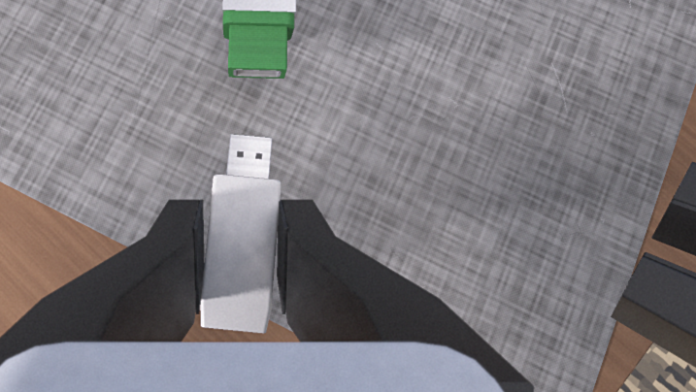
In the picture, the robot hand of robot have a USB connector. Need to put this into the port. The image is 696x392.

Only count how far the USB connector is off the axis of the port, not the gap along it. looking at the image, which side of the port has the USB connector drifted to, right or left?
left
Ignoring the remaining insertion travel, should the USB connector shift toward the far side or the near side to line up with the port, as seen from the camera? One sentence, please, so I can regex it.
It should shift toward the far side.
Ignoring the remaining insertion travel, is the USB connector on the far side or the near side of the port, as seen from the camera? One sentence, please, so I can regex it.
It is on the near side.
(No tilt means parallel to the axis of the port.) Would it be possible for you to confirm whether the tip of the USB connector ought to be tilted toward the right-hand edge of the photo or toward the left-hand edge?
It ought to be tilted toward the left-hand edge.
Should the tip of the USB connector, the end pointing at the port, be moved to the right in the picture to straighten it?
No
